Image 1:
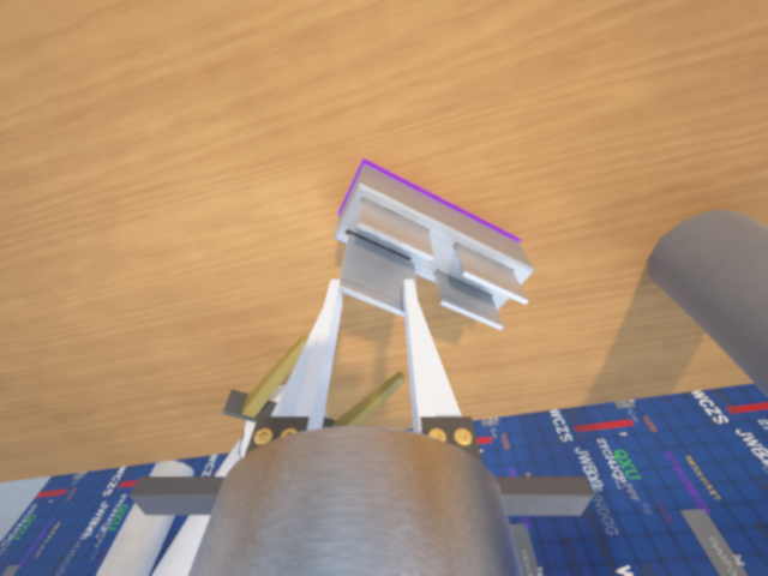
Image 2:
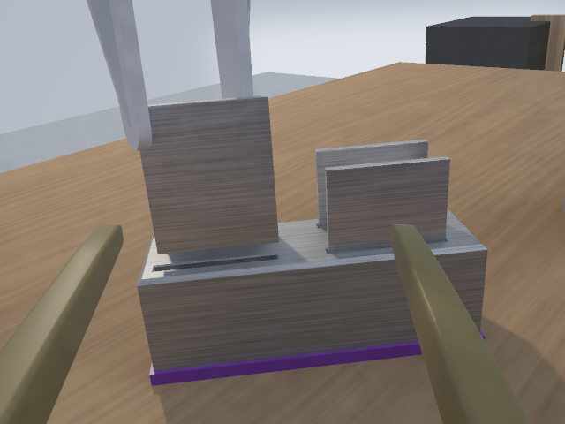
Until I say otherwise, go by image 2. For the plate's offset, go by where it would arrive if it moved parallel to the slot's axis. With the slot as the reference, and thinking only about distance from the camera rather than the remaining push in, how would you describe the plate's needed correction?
Closer to the camera

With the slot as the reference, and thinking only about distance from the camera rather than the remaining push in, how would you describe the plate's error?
Further from the camera than the target

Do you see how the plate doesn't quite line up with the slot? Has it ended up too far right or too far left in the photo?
It's ended up too far right.

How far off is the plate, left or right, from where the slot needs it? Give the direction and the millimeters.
2.0 mm right

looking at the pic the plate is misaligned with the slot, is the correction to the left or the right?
to the left

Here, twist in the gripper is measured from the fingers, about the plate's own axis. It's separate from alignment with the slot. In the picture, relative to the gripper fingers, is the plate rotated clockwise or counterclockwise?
It's rotated clockwise.

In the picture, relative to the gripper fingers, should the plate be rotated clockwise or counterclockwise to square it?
It should be rotated counterclockwise.

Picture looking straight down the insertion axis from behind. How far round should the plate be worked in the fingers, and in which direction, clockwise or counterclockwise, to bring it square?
27° counterclockwise
